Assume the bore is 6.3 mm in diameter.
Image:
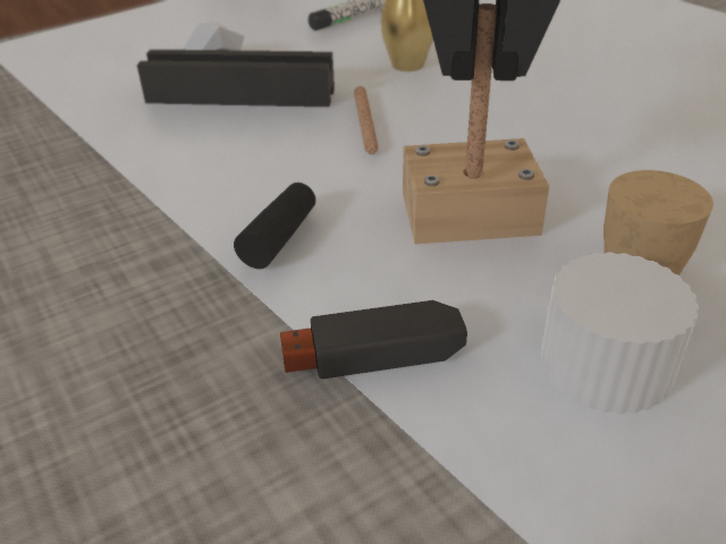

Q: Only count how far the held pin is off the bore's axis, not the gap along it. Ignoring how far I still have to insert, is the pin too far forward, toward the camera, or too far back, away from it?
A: It's too far forward.

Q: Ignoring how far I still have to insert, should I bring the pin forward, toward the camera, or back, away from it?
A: I should bring it back.
